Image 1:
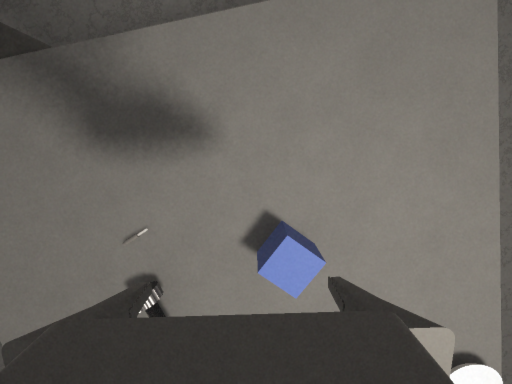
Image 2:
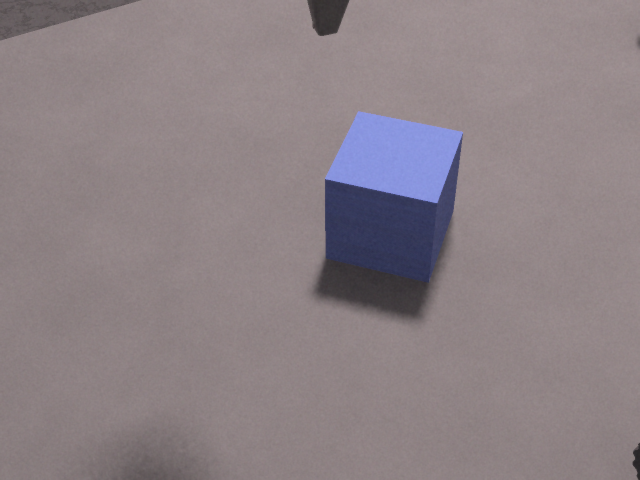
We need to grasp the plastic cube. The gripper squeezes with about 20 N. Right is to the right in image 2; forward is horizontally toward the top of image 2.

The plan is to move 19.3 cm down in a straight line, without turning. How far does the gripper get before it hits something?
All the way
